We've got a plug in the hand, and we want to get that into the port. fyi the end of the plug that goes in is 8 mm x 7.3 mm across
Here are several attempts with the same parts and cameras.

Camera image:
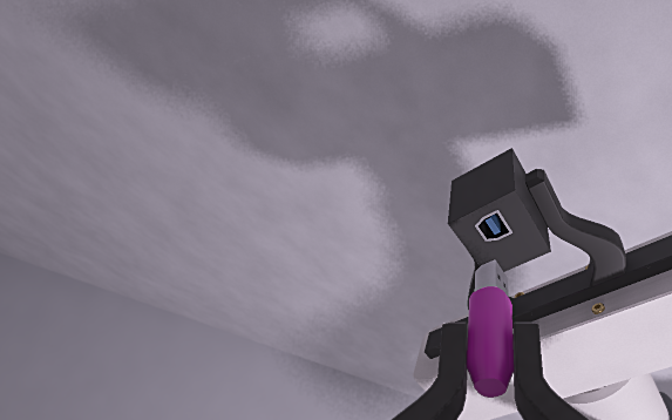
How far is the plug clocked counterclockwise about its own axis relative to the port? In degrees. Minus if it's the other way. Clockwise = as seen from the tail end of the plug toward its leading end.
-1
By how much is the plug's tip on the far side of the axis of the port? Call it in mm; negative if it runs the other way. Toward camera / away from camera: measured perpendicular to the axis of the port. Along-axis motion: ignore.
1.4
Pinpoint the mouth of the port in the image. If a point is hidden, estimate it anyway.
[492, 227]
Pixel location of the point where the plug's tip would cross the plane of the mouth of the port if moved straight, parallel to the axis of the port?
[490, 231]

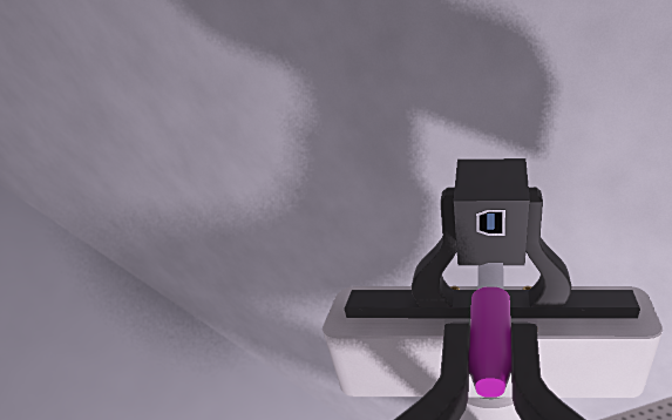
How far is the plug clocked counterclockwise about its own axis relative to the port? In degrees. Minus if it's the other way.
0
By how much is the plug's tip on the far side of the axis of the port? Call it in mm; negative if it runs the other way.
0.0
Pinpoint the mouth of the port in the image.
[490, 222]
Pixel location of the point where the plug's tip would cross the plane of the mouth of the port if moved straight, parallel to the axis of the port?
[490, 222]

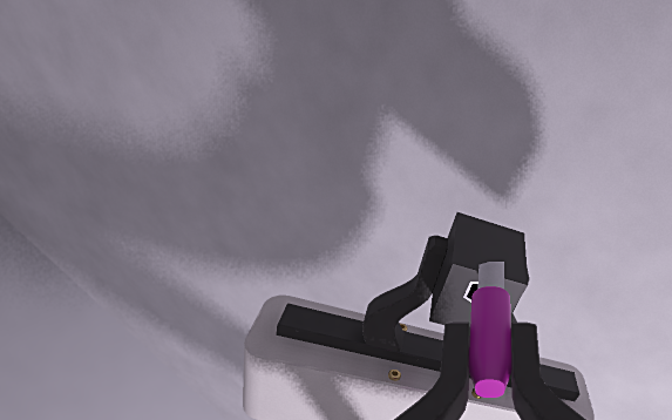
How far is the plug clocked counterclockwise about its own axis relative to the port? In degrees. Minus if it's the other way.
21
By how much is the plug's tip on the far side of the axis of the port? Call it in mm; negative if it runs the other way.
-9.9
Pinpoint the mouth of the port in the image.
[481, 293]
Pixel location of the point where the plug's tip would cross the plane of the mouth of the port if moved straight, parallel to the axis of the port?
[491, 269]
